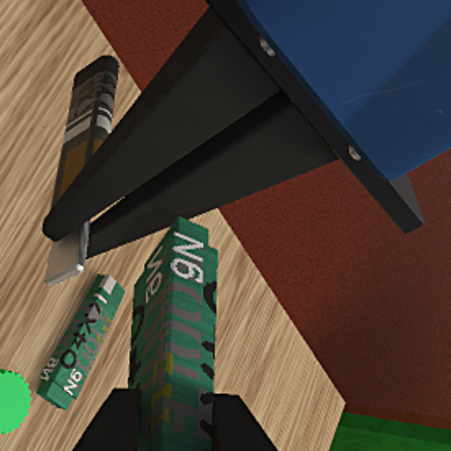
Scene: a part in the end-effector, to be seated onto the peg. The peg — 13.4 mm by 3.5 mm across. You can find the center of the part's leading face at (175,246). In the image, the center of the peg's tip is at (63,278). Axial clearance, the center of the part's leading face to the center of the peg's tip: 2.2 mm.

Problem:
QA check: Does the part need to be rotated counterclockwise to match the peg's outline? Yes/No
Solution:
No

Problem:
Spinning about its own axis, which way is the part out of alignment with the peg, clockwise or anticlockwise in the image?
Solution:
It's out anticlockwise.

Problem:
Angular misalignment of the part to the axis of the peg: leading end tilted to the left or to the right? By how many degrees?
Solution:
1° right

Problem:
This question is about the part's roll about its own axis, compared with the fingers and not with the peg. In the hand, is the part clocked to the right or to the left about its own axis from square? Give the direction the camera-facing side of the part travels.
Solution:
right

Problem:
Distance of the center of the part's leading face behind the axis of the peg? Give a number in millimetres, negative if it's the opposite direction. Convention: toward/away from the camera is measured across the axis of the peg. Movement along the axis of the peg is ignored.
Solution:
-19.0

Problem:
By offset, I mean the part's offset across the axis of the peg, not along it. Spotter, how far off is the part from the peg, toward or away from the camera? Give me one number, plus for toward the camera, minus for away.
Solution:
+19.0 mm

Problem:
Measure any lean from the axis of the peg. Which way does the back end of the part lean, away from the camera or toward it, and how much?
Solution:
Toward the camera, 3 degrees.

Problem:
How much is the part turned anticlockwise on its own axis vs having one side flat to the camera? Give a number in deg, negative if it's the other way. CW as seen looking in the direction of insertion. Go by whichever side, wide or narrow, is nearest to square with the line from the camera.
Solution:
-26

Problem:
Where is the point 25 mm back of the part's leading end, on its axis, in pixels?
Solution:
(172,322)

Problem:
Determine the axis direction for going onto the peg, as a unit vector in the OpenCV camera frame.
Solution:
[0.05, -0.81, 0.59]

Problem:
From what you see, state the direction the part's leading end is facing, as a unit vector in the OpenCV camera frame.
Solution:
[0.06, -0.77, 0.64]

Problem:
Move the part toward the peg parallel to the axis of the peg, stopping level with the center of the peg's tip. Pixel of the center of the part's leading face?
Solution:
(176,240)
